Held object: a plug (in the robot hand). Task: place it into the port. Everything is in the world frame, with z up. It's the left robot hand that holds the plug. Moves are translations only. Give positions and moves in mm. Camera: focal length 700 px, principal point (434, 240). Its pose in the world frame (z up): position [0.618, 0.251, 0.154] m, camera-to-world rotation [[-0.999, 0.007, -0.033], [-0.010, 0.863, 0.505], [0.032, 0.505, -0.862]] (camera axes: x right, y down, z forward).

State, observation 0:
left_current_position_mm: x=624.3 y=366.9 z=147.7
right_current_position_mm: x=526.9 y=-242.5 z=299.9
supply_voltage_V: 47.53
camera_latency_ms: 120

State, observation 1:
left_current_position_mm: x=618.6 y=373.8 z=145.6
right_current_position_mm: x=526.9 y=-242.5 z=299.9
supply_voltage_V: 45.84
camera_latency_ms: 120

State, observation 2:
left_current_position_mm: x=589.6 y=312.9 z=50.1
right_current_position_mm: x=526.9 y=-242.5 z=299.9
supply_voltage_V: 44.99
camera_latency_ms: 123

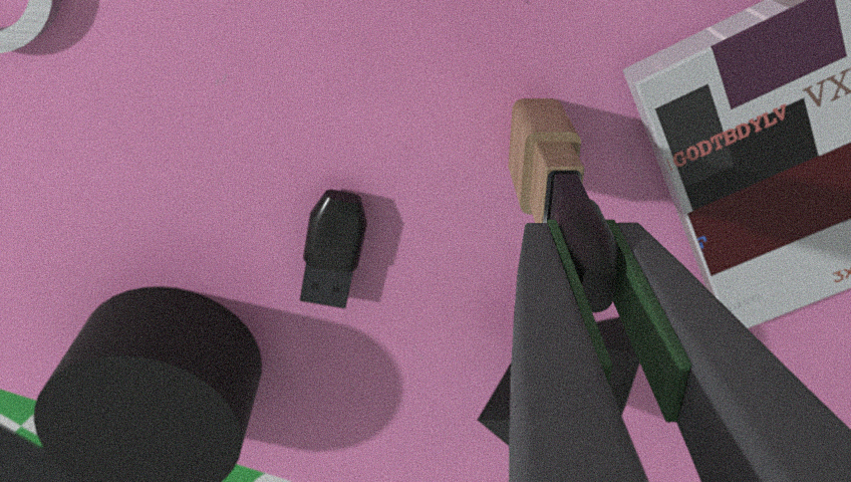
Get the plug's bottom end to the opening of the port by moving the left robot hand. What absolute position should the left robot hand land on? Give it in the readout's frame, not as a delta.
x=589.6 y=313.6 z=48.8
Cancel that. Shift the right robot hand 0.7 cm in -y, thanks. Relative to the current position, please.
x=0.0 y=-7.0 z=0.0
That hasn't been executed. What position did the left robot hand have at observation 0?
x=624.3 y=366.9 z=147.7
